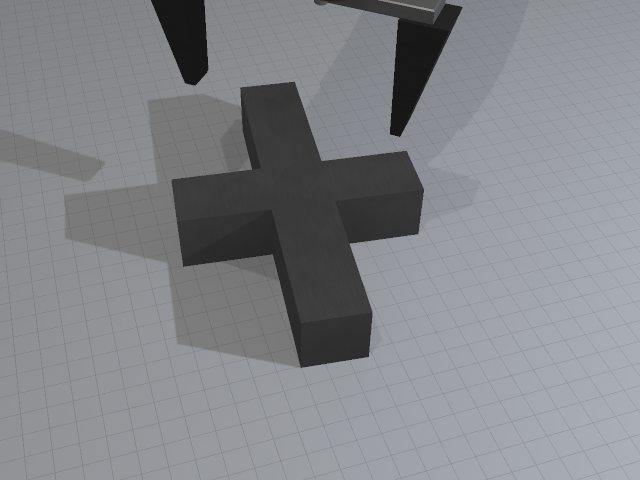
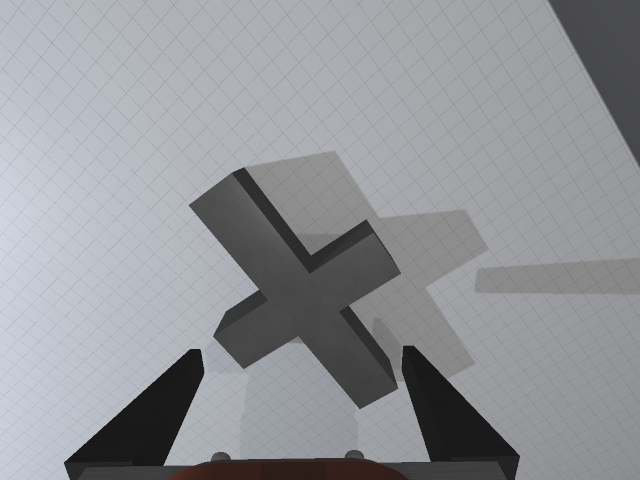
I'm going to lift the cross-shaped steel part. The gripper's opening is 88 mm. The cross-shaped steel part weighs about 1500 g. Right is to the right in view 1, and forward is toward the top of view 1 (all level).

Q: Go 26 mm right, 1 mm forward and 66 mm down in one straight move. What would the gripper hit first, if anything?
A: The cross-shaped steel part
